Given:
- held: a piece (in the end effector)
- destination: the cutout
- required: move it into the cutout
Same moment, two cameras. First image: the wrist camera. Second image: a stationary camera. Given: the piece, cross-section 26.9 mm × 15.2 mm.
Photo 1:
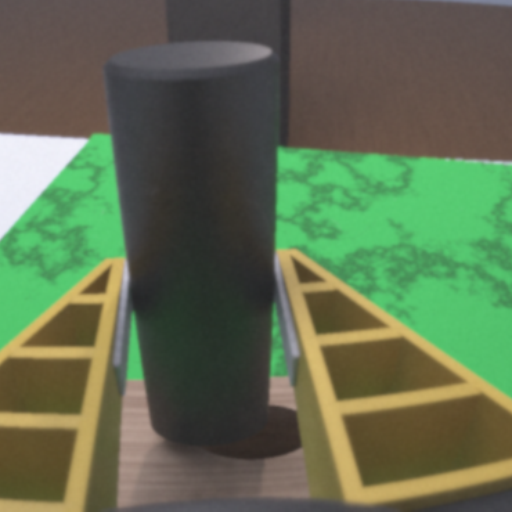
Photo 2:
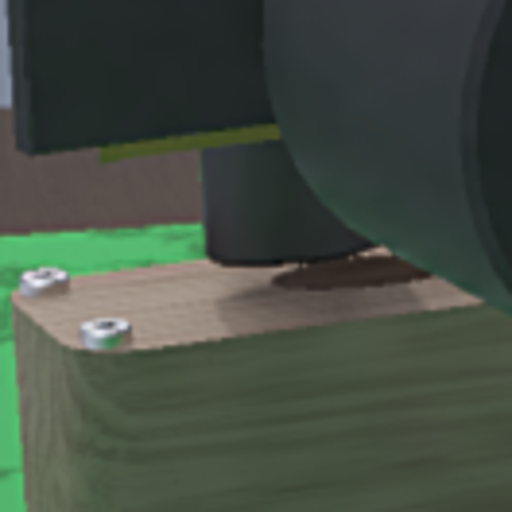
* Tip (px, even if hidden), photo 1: [209, 422]
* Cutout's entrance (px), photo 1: [254, 430]
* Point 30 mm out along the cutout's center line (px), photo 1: [256, 342]
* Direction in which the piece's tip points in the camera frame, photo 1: [0.05, 0.90, 0.44]
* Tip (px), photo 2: [299, 252]
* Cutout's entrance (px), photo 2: [371, 270]
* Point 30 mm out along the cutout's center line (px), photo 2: [366, 42]
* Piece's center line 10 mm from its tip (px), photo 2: [297, 176]
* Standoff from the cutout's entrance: 3.7 mm
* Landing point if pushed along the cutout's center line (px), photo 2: [300, 280]
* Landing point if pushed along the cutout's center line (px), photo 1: [210, 431]
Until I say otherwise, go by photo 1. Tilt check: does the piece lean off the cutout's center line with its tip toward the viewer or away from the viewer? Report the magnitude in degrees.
0°
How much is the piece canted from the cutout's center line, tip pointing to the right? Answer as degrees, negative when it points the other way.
0
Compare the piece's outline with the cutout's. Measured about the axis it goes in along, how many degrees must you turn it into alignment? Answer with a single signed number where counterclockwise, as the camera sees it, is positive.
-3 degrees
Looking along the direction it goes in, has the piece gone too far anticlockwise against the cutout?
Yes
